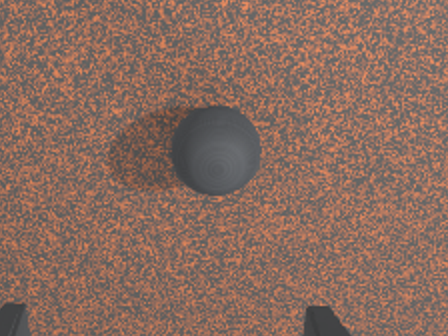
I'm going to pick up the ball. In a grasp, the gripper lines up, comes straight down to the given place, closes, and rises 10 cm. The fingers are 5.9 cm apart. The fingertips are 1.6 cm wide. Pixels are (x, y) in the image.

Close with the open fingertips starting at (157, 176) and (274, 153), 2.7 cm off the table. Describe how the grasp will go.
It's held firmly, and lifts cleanly.
